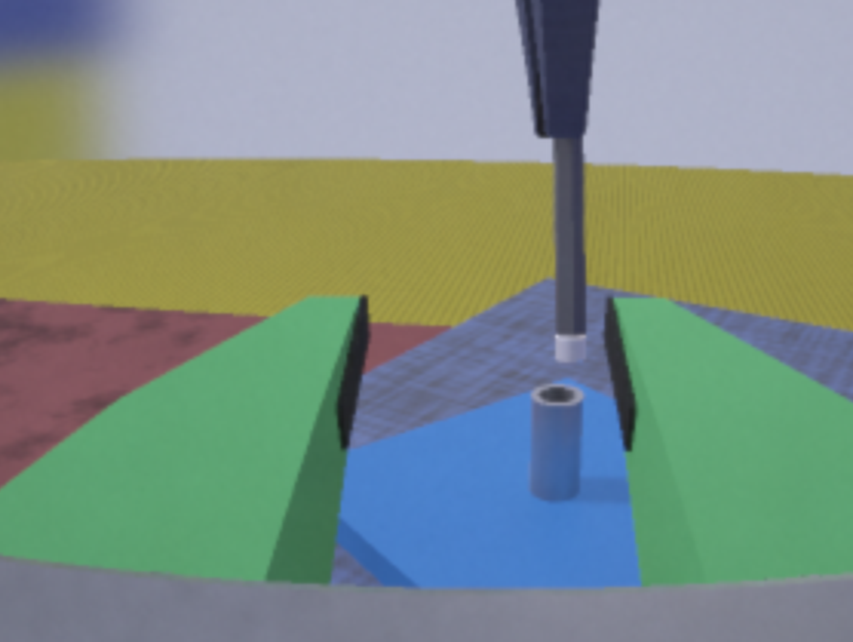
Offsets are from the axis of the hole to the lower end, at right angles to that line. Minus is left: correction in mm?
-4 mm
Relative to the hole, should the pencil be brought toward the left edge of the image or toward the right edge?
It should be brought toward the left edge.
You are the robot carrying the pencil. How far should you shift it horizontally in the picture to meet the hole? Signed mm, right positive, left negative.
-4 mm
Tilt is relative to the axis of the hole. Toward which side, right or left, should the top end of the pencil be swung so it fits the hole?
right
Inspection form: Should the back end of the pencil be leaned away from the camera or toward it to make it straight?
The back end should be leaned 9° toward the camera.
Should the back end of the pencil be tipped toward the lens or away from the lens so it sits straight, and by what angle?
Toward the lens, 9°
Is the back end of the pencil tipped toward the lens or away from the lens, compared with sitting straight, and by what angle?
Away from the lens, 9°
